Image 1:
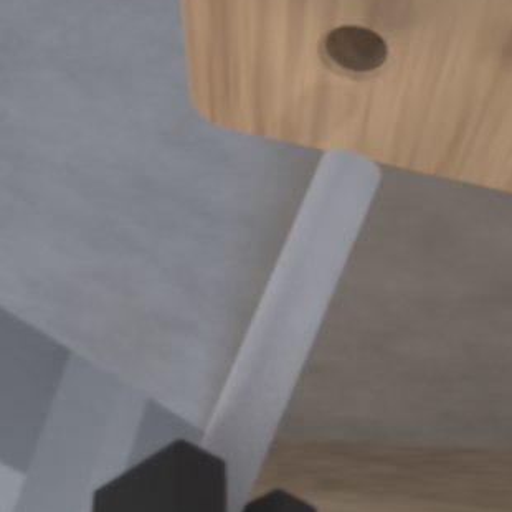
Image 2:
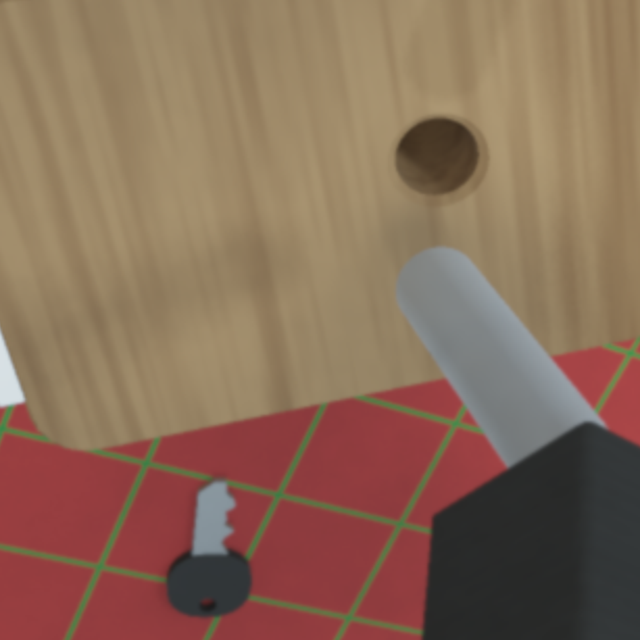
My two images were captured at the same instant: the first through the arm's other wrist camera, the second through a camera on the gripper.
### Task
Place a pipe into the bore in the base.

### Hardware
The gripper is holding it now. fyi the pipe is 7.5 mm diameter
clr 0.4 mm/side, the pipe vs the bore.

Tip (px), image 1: [352, 166]
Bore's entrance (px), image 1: [354, 54]
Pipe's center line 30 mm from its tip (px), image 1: [257, 391]
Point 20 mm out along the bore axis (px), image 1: [314, 186]
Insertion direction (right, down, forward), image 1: [0.29, -0.93, 0.24]
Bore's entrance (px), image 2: [438, 161]
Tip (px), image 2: [437, 287]
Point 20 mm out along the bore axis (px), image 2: [482, 265]
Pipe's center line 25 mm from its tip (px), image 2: [530, 412]
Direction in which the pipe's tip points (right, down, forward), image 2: [-0.38, -0.46, 0.81]
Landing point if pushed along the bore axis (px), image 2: [402, 192]
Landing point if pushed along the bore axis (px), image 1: [387, 46]

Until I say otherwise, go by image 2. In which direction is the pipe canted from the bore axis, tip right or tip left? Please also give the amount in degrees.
Left, 8.0°

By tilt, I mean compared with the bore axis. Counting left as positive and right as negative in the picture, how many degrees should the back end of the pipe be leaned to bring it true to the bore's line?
8.0°

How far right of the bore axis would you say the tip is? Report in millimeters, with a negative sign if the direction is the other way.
-4

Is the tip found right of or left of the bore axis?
Left

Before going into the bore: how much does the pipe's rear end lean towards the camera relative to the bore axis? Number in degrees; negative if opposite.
5.6

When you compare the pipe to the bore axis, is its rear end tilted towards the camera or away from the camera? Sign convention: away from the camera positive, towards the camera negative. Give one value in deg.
-5.6

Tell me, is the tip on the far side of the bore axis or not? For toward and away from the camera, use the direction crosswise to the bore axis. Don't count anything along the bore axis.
Yes

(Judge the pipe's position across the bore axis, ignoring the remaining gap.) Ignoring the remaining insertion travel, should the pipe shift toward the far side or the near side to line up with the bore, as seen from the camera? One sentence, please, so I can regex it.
It should shift toward the near side.
